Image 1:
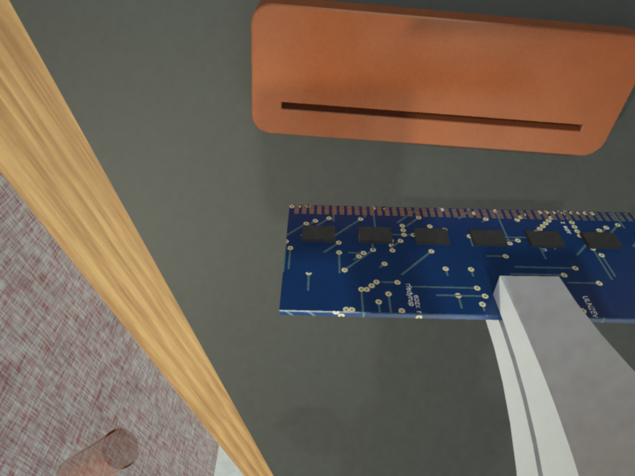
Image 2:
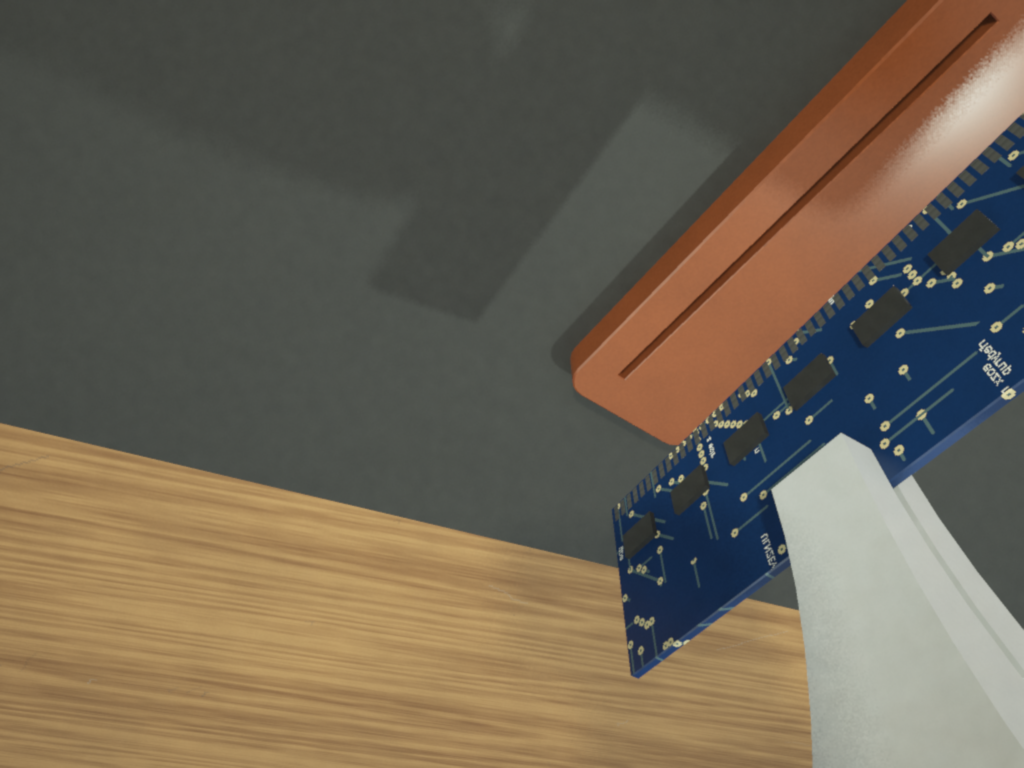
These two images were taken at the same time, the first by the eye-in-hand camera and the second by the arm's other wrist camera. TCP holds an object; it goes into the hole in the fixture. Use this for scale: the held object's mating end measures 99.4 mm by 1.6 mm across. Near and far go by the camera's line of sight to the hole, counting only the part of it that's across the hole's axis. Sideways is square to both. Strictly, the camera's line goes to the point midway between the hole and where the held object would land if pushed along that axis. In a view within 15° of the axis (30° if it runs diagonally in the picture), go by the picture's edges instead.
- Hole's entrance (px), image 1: (434, 117)
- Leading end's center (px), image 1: (473, 210)
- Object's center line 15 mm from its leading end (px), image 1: (488, 248)
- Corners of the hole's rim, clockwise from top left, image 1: (288, 102), (577, 124), (574, 130), (287, 109)
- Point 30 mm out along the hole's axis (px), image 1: (455, 163)
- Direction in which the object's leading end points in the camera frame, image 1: [0.02, -0.66, 0.75]
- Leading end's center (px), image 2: (793, 338)
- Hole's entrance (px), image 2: (777, 226)
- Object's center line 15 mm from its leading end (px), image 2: (821, 393)
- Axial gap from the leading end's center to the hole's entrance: 41.2 mm
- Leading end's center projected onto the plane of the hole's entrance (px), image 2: (736, 223)
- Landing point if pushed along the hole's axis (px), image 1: (441, 139)

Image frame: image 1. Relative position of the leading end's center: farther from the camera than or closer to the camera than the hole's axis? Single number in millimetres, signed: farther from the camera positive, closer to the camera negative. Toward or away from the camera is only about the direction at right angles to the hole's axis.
8.8

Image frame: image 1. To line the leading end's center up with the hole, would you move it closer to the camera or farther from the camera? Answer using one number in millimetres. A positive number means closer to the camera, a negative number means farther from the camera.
8.8

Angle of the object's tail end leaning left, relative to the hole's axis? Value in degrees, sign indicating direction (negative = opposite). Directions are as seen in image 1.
1.9

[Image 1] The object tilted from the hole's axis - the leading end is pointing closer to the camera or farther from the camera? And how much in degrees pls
1.3° closer

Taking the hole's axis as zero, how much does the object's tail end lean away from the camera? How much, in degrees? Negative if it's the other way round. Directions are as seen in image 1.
1.3

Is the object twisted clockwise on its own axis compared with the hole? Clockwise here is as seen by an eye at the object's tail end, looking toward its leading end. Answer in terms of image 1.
No
